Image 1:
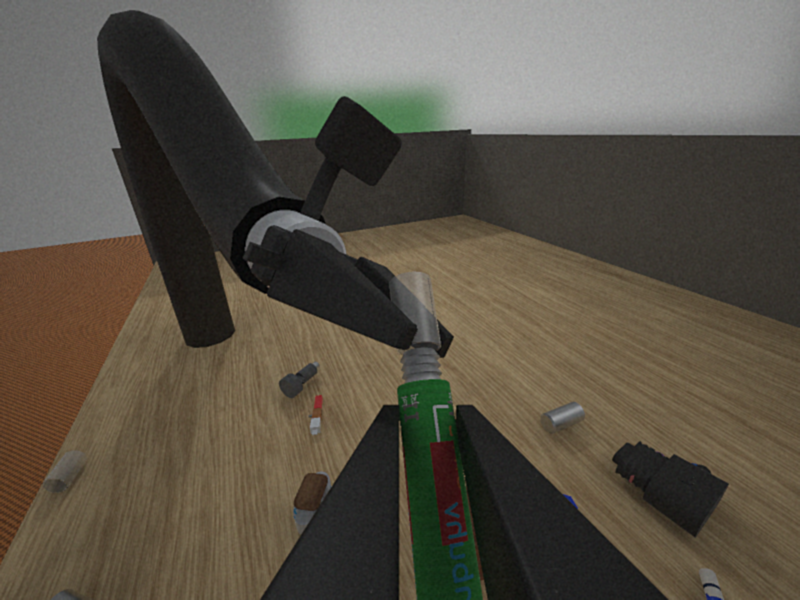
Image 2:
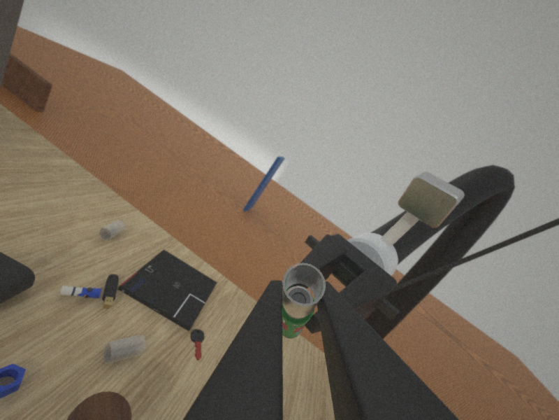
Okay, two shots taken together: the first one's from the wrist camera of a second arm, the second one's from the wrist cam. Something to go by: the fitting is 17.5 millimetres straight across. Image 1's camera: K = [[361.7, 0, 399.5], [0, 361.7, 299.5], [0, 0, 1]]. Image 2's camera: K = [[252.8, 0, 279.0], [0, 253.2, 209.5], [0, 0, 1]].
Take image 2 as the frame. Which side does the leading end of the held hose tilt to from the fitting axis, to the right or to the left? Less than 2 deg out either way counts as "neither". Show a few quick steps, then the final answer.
Leading end at [299, 299]
30 mm back along its center line: [303, 285]
If it were straight, that would be at [303, 285]
The difference has a component of 0.0 px to the left
At about 2.08 px/mm, that's 0.0 / 2.08 = 0.0 mm
Its tail end leans asin(0.0 / 30) = 0° that way
Answer: neither

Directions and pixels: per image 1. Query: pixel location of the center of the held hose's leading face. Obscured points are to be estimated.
[418, 349]

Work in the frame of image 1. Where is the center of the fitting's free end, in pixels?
[418, 352]

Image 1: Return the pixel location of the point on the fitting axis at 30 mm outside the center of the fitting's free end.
[411, 291]

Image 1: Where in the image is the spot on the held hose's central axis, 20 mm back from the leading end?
[413, 308]

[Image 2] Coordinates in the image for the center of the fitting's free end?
[298, 299]

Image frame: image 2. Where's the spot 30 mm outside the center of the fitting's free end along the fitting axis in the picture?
[303, 286]

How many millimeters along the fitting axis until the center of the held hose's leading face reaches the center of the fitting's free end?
1.3 mm

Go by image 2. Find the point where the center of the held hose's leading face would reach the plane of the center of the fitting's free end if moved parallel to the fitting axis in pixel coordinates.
[298, 299]

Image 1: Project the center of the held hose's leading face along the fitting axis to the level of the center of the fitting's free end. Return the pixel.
[418, 352]
